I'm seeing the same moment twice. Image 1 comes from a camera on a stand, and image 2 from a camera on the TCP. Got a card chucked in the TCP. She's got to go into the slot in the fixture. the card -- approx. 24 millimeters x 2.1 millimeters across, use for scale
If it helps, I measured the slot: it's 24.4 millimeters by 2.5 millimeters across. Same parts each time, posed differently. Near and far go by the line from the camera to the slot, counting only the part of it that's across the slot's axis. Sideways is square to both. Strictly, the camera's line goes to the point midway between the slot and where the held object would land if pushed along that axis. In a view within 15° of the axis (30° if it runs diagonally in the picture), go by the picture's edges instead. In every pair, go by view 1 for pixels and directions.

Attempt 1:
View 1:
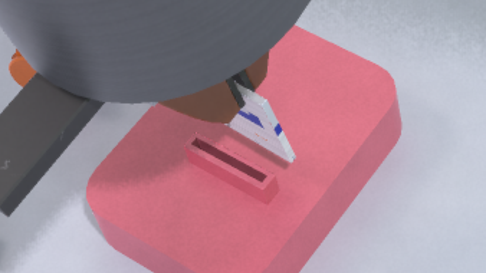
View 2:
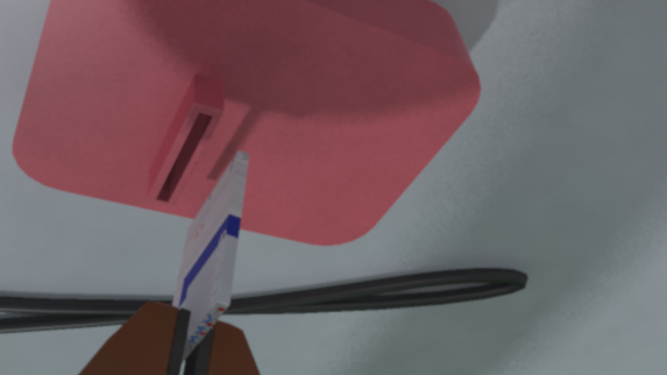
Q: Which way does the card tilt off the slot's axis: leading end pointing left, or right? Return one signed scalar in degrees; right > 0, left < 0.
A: 6.3
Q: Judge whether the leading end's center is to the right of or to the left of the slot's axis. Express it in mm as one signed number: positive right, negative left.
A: 9
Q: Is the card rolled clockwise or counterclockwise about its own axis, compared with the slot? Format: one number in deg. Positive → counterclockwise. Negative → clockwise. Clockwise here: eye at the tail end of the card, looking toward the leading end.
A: -2.3
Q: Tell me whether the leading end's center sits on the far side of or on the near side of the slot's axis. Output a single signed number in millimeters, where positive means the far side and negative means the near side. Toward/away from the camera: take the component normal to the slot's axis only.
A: 2

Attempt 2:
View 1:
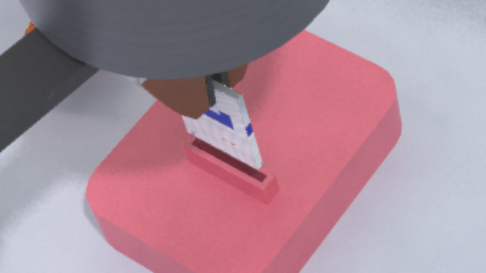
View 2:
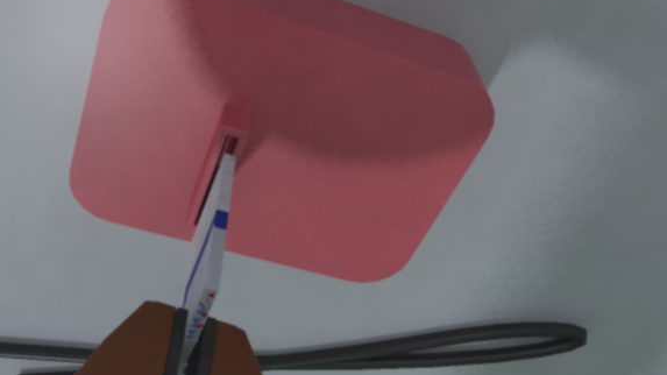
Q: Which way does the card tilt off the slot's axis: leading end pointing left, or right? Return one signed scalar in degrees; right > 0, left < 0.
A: 0.1
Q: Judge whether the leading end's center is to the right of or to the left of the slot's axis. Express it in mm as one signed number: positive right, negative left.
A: 0
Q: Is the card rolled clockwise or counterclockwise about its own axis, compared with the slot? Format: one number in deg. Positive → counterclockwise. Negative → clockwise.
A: 0.0
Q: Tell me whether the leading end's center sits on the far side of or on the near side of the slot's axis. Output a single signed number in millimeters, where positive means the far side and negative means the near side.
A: 0

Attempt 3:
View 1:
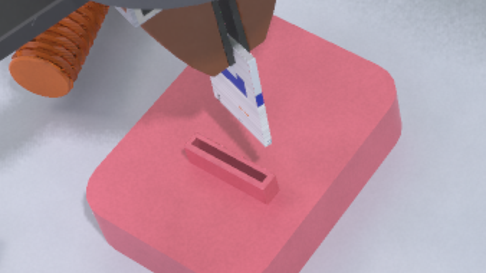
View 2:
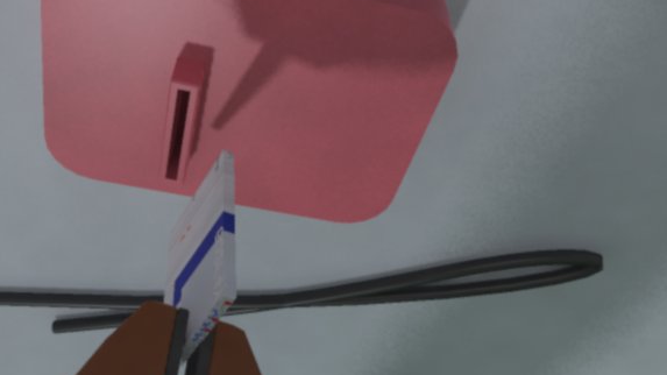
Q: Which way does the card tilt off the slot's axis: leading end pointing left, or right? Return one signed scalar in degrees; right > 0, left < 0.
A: -3.2
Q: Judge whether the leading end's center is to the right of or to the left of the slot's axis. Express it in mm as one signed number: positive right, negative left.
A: 7
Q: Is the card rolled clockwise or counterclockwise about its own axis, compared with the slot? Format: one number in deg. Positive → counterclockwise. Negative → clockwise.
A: -17.1
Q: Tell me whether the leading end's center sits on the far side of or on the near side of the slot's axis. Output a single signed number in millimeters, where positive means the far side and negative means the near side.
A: 2

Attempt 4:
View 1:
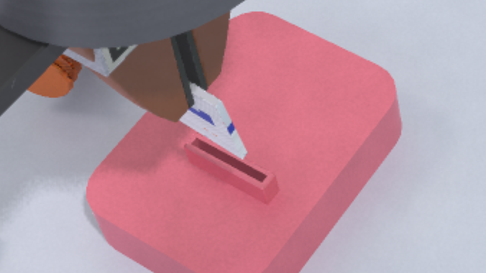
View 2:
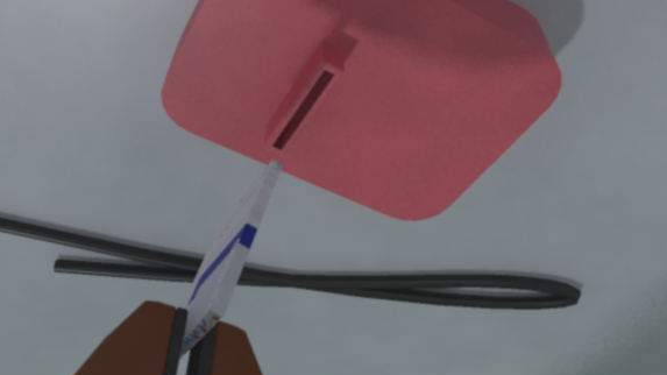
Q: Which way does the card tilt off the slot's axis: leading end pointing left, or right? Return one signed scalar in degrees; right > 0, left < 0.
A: 4.2
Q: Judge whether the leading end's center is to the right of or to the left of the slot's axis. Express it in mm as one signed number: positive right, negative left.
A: -3
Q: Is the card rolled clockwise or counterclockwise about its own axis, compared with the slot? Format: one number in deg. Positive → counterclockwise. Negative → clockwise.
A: -1.4
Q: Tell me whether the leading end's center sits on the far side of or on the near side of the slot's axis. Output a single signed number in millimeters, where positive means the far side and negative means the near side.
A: -8

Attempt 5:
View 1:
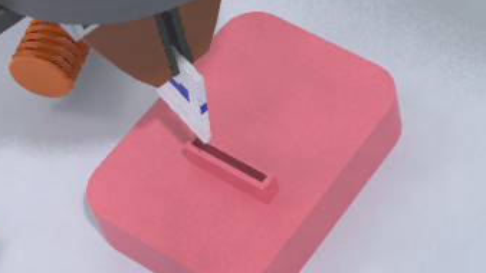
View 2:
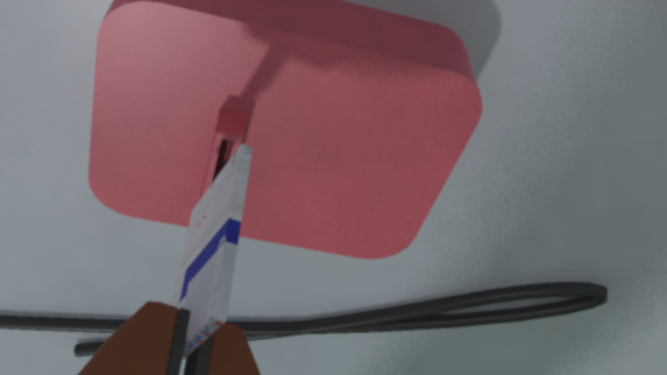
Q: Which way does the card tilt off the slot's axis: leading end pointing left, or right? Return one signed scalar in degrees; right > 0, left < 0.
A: -5.4
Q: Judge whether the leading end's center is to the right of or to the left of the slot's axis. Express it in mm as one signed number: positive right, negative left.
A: -8
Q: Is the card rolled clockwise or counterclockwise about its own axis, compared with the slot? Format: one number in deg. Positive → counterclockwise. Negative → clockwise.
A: -14.0
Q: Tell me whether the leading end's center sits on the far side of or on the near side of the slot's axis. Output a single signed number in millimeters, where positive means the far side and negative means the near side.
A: 11

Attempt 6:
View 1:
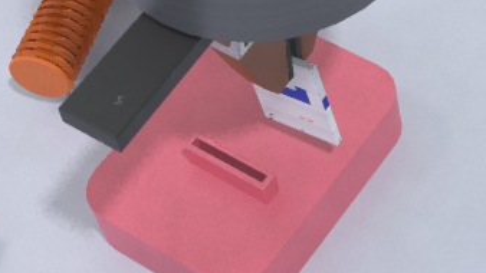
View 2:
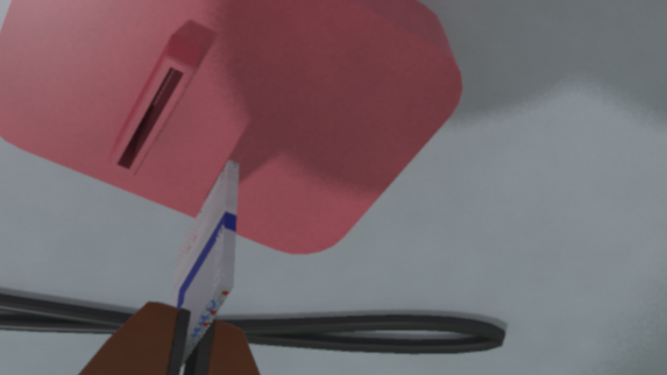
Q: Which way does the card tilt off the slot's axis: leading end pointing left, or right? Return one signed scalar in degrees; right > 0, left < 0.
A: 3.8
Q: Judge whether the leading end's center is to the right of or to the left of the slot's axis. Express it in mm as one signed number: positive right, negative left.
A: 21
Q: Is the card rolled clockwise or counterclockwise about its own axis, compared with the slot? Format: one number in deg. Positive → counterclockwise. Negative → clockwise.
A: 2.4
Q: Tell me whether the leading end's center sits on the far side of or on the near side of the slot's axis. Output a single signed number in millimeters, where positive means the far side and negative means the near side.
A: 2
